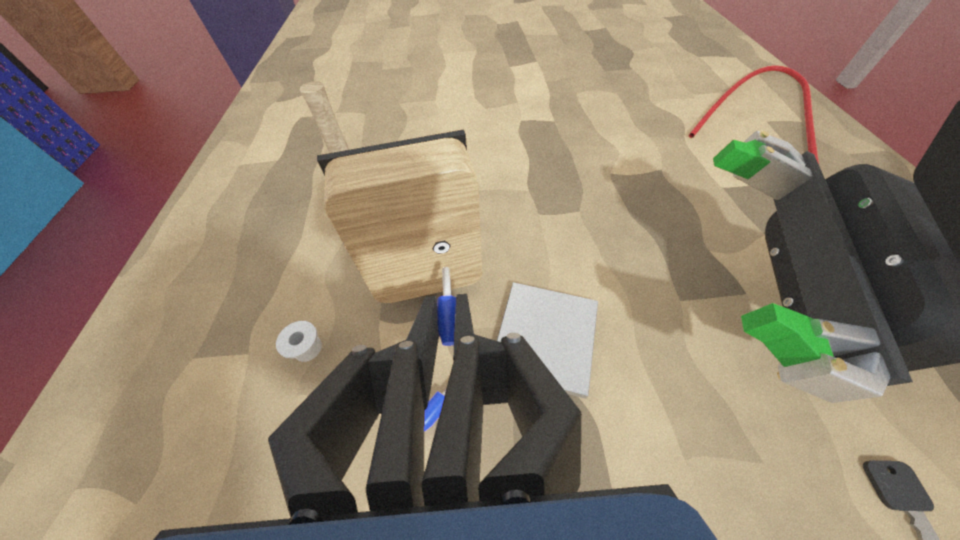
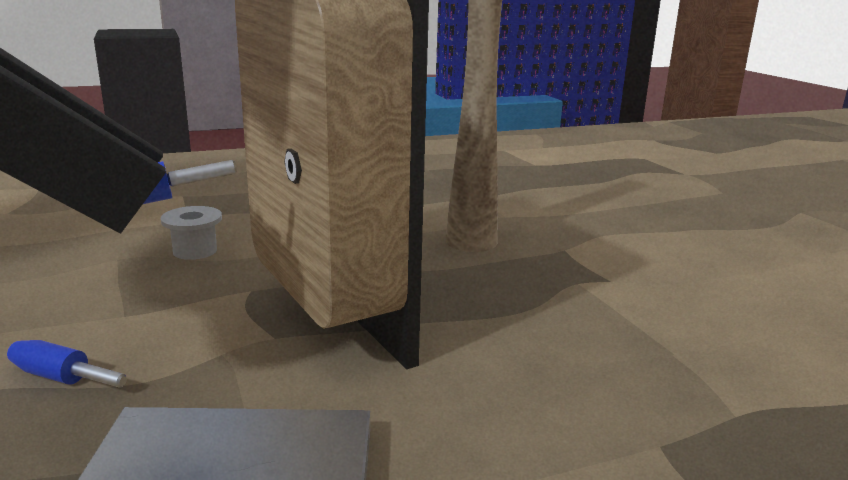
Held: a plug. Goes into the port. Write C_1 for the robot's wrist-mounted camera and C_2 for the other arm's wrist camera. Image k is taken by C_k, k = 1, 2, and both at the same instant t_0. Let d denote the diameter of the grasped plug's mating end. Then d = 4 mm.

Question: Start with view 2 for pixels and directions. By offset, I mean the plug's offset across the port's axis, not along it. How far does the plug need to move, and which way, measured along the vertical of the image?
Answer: 1.9 mm toward the bottom

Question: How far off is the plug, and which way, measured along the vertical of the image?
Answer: 1.9 mm toward the top

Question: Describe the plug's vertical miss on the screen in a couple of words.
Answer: Too far up

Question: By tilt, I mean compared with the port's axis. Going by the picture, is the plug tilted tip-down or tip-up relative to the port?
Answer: tip-up

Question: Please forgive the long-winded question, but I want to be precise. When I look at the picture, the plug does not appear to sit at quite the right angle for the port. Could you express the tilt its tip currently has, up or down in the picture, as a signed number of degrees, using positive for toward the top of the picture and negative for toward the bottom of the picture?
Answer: +4°

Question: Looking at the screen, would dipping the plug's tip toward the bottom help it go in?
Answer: Yes

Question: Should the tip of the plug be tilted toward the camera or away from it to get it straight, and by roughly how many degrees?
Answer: Away from the camera, 11°

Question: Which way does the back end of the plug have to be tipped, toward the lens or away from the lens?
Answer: Toward the lens
